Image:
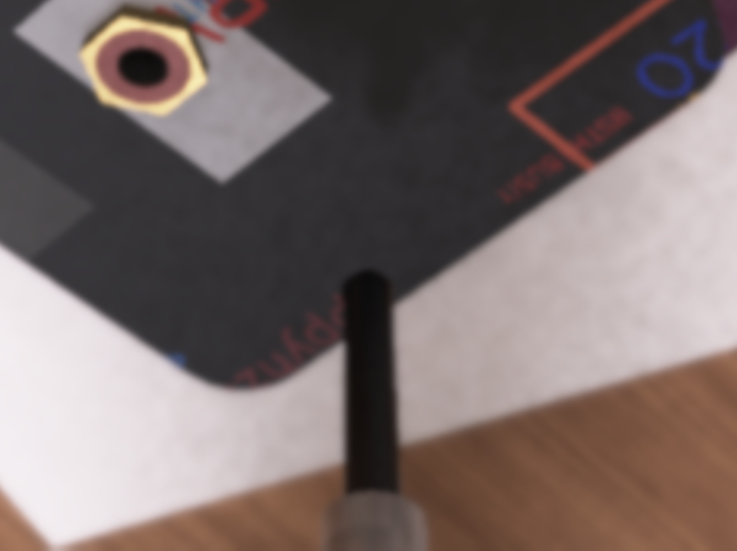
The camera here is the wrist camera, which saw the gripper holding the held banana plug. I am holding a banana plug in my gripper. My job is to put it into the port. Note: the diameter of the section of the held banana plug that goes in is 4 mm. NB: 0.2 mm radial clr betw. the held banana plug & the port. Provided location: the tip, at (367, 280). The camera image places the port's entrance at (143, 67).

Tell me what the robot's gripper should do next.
Tilt the banana plug's rear end 2° left and 6° toward the camera, pivoting on its tip. Shift the banana plug 19.6 mm left and 9.4 mm toward the camera. Then push it straight in.
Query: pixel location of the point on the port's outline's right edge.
(169, 70)
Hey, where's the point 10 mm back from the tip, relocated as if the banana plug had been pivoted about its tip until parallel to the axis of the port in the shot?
(366, 396)
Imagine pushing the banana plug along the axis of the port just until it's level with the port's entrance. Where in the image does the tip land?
(369, 178)
